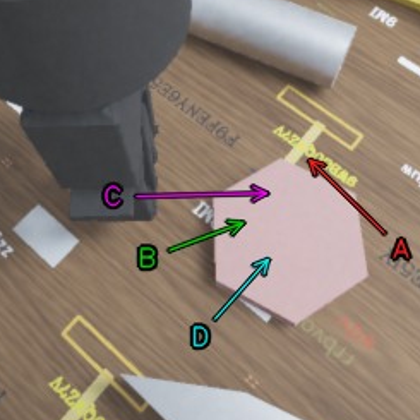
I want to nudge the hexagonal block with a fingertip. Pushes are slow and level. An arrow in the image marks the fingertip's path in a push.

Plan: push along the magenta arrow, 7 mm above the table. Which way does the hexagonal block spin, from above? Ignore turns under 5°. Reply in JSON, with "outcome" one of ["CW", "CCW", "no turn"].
{"outcome": "CW"}
